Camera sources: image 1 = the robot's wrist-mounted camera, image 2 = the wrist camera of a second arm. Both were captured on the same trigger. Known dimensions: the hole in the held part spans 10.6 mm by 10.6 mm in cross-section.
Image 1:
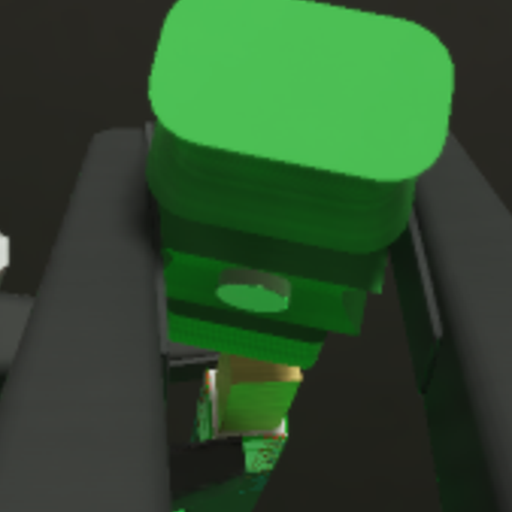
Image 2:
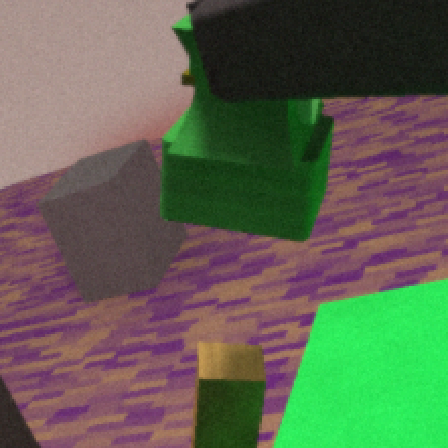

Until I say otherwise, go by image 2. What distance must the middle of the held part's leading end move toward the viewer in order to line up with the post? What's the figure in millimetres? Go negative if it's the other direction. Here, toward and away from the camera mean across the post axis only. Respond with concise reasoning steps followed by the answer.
Image 2: leading end at (247, 202), post at (231, 361)
Image 1: leading end at (252, 285), post at (264, 349)
Let g be the gap along the axis, d the offset away from image 2's camera, and s the offset to the right in image 2
s ≈ 0.3 mm
In image 2 it looks 21.5 mm out along the axis: 0.84 g + 0.55 d = 21.5
In image 1 it looks -4.0 mm across the axis (right is positive): 0.96 d + 0.27 s = -4.0
Solving: g = 28.4 mm, d = -4.3 mm
=> -4.3
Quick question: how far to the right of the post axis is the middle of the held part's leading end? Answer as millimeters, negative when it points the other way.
0.3
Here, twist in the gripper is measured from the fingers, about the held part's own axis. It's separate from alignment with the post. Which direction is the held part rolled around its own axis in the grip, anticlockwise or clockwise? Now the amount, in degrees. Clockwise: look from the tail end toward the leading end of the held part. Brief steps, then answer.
Across its leading end, its midline runs from (177, 191) to (318, 214)
Square in the fingers, that would run from (174, 199) to (318, 206)
So it's rolled about 16° clockwise
=> 16° clockwise
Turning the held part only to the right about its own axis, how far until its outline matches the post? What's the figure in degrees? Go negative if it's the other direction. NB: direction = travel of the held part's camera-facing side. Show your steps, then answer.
Across its leading end, its midline runs from (177, 191) to (318, 214)
Matched to the post, that would run from (174, 199) to (318, 206)
So it's rolled about 16° to the left
=> 16
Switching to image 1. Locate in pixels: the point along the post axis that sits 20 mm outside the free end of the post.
(278, 306)
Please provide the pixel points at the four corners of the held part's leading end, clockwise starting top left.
(194, 202), (339, 232), (313, 371), (161, 339)
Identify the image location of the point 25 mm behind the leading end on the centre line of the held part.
(271, 210)
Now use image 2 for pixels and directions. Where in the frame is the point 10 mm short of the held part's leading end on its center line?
(252, 133)
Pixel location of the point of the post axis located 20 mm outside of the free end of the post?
(241, 244)
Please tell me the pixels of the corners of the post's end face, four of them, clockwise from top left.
(197, 341), (261, 344), (266, 381), (198, 378)
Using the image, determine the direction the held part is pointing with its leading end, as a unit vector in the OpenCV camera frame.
[0.00, 0.84, 0.54]
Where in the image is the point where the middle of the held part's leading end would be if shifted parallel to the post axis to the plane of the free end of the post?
(231, 376)
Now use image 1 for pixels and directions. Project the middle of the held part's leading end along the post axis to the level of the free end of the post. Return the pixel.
(235, 350)
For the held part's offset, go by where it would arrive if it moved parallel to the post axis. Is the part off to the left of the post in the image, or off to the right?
It's off to the left.
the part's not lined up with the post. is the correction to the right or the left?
to the right
